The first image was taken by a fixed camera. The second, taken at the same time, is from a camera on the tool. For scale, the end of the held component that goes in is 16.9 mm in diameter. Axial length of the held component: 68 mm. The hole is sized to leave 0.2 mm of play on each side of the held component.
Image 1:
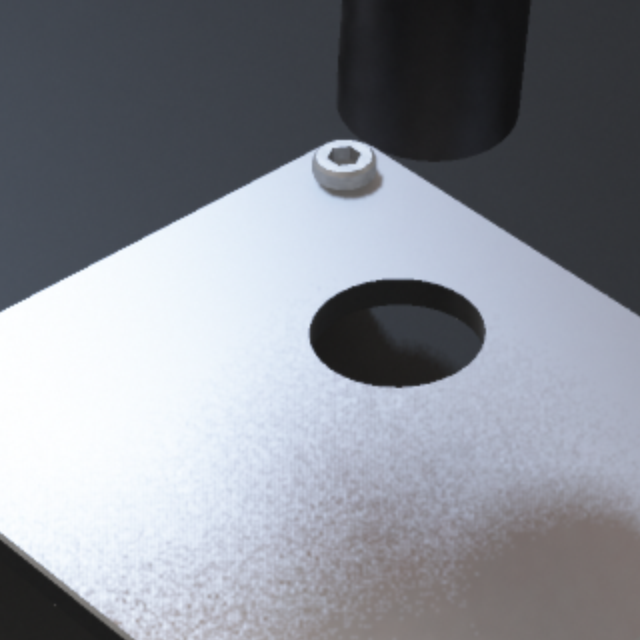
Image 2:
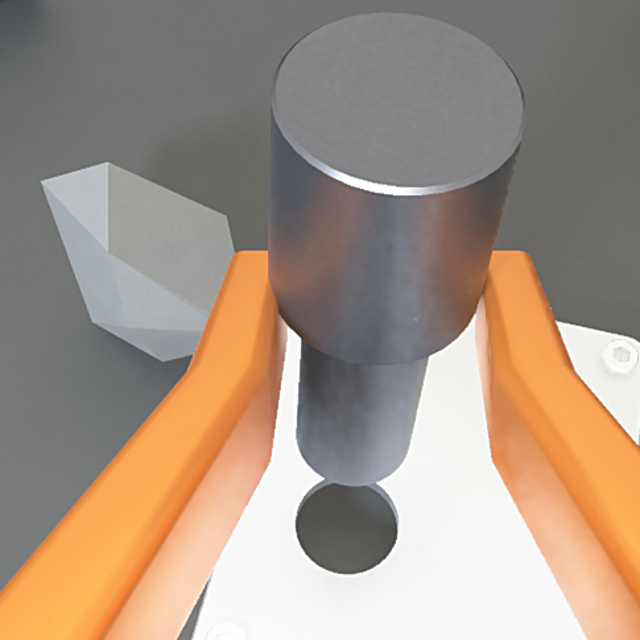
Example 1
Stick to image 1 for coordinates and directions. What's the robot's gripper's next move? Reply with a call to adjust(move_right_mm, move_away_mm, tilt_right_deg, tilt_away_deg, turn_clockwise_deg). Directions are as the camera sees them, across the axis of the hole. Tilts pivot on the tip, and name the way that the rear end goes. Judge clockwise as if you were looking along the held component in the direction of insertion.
adjust(-3.2, 1.9, -4, 4, 0)
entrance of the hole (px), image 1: [397, 332]
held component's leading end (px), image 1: [427, 102]
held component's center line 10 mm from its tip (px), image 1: [434, 15]
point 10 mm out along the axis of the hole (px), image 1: [396, 249]
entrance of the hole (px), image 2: [347, 523]
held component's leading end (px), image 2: [353, 434]
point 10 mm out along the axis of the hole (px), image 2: [349, 501]
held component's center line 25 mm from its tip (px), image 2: [366, 338]
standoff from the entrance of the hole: 28.2 mm
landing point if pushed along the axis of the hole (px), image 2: [345, 502]
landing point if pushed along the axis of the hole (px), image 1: [429, 343]
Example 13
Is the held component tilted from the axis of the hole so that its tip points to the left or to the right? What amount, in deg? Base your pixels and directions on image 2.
left, 1°
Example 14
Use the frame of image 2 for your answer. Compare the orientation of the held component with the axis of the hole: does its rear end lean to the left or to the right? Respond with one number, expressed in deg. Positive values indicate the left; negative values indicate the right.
-1
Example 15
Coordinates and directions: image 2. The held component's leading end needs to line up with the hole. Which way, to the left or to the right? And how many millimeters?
right, 0.7 mm
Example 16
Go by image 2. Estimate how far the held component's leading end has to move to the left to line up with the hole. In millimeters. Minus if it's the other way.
-0.7
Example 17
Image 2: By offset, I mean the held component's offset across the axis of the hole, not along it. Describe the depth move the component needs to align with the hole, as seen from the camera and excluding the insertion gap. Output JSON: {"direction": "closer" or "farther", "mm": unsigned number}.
{"direction": "closer", "mm": 3.6}
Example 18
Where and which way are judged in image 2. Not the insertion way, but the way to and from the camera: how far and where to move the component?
3.6 mm closer to the camera
